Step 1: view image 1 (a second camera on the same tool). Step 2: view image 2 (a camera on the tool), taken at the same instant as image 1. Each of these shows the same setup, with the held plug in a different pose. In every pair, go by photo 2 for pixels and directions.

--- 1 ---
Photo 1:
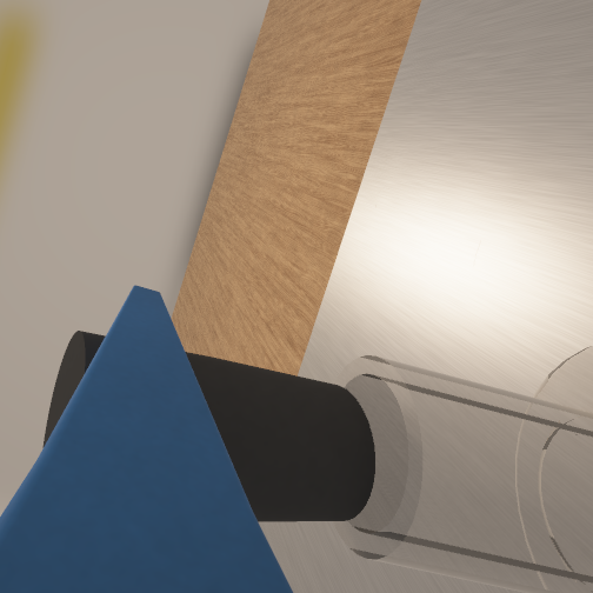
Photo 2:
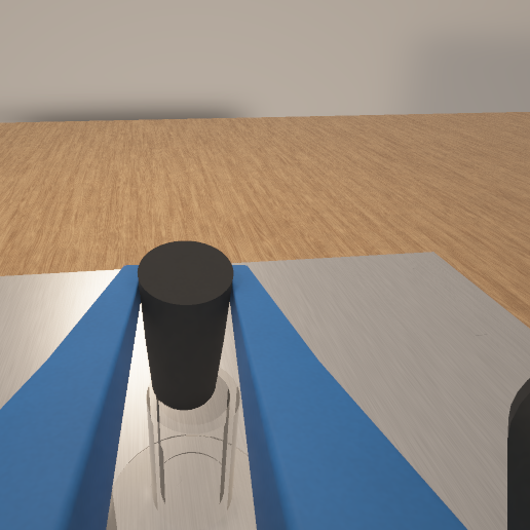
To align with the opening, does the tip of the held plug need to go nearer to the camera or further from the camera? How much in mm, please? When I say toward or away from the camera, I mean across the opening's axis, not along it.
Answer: 2.0 mm nearer
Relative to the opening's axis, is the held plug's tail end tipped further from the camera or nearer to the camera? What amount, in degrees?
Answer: 10° nearer
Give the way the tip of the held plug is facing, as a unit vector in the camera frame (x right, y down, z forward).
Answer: [-0.02, 0.79, 0.62]

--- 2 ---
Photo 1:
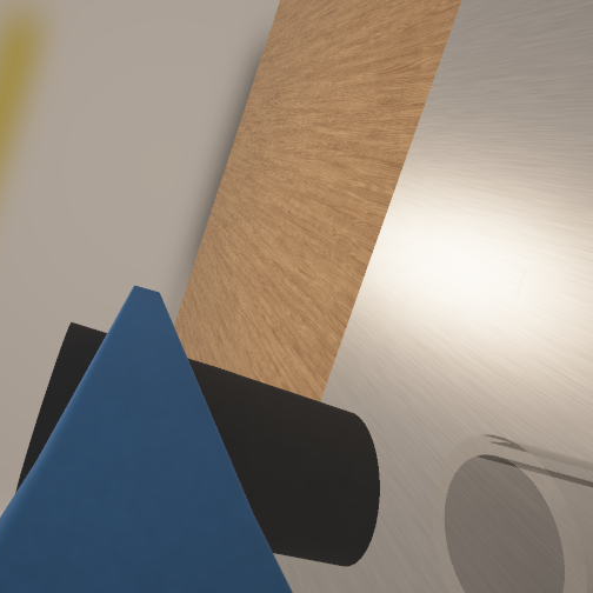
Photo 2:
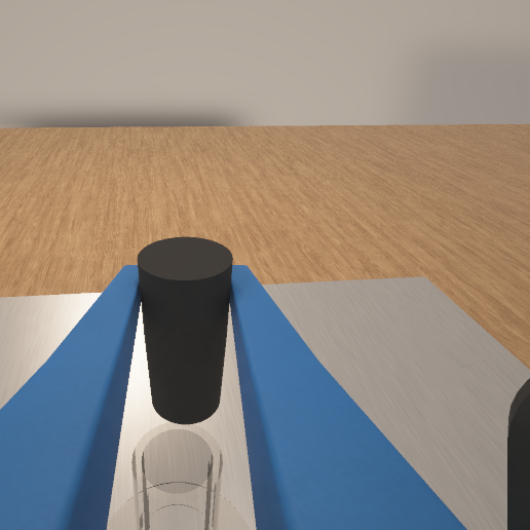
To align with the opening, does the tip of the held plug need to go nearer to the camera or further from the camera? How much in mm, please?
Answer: 0.2 mm nearer
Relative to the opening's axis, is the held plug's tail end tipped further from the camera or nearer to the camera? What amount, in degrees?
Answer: 2° further
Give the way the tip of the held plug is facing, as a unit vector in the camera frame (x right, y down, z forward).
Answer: [0.00, 0.91, 0.42]

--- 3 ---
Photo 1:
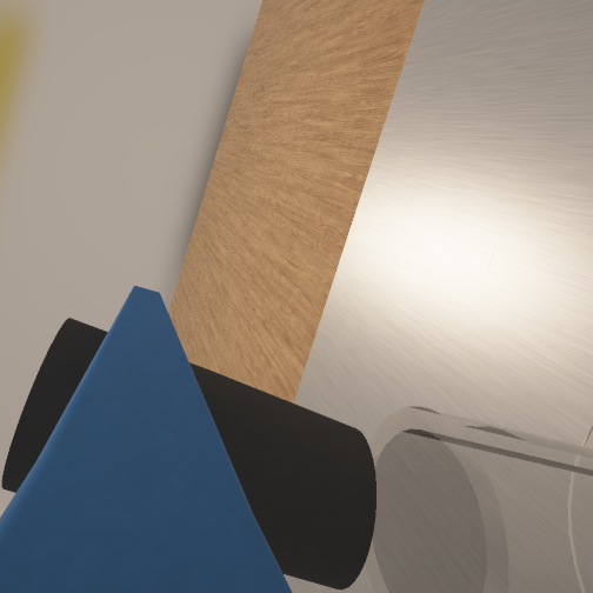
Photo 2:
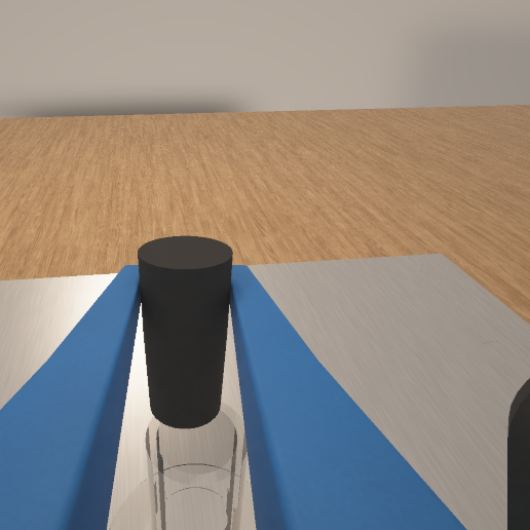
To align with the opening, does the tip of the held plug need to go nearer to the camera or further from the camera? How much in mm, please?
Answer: 4.3 mm nearer
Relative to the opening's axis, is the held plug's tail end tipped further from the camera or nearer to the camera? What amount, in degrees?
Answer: 9° further
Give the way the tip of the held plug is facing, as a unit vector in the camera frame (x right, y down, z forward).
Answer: [0.00, 0.94, 0.33]

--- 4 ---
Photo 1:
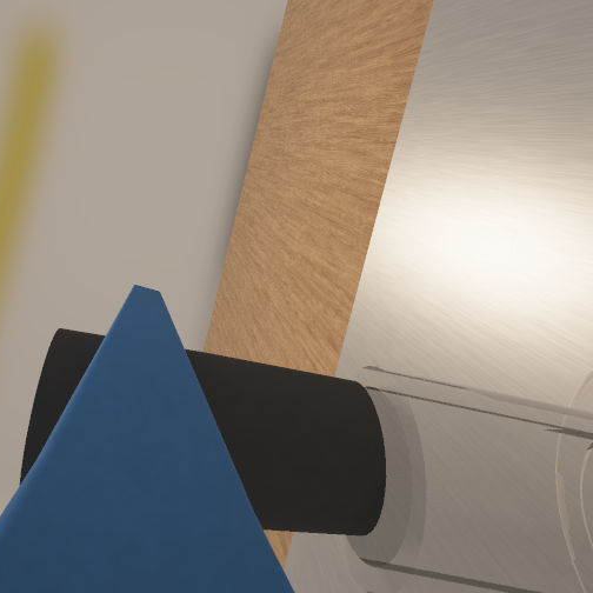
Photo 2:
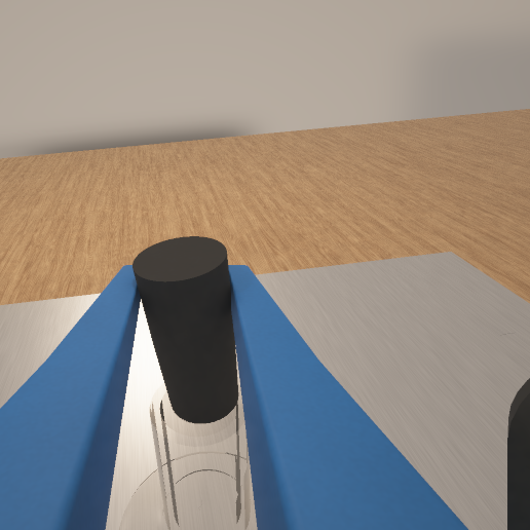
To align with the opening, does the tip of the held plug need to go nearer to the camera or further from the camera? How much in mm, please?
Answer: 0.5 mm nearer
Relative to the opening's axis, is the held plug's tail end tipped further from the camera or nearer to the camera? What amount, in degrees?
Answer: 0°
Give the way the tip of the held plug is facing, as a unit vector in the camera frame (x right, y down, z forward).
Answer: [0.15, 0.90, 0.42]

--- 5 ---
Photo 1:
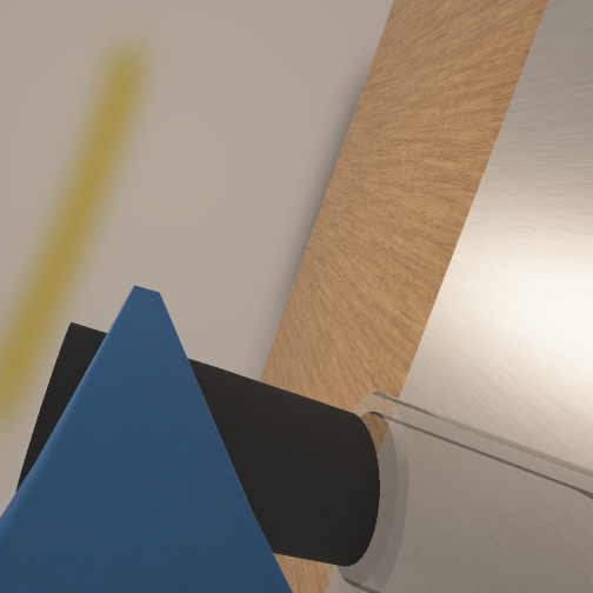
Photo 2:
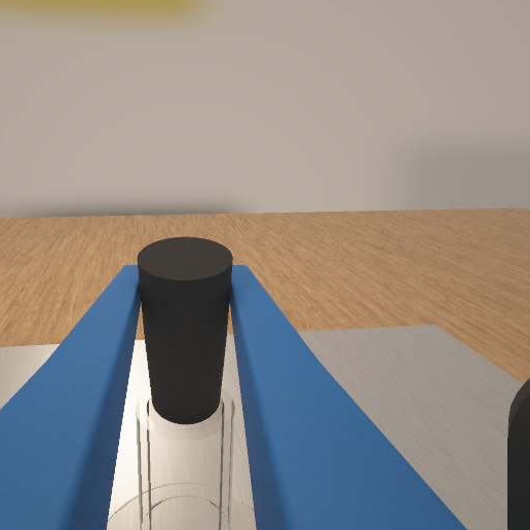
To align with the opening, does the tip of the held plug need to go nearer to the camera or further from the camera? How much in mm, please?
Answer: 0.0 mm
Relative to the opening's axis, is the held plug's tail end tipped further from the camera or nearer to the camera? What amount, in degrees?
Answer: 10° nearer
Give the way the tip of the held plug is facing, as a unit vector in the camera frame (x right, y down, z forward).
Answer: [0.00, 0.91, 0.42]
